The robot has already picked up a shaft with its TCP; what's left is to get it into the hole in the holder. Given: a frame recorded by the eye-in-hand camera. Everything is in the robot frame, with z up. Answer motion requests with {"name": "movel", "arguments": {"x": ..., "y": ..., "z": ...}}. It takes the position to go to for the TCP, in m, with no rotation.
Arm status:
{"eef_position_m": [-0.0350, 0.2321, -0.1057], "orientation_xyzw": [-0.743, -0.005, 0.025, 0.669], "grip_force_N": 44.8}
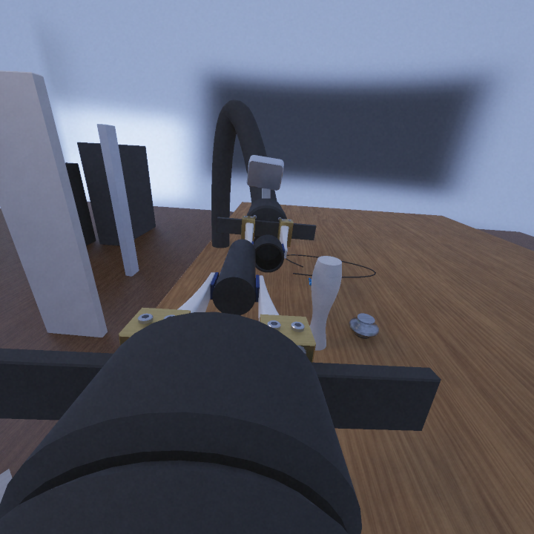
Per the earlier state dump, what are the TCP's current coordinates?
[-0.0350, 0.2321, -0.1057]
